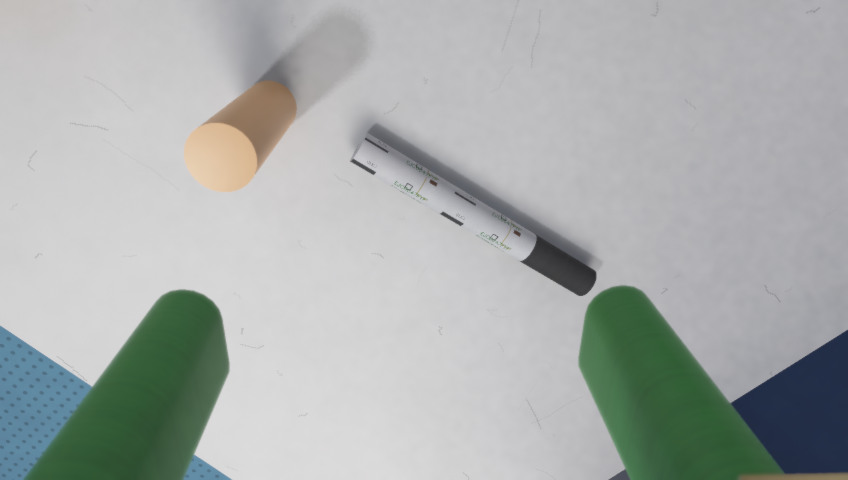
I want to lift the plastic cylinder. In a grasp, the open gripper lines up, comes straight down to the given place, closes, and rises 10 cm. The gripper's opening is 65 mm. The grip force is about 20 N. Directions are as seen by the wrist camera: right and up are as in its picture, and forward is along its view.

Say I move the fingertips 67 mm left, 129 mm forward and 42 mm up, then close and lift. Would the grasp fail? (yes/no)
yes

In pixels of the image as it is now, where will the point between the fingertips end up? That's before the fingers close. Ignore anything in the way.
[251, 181]
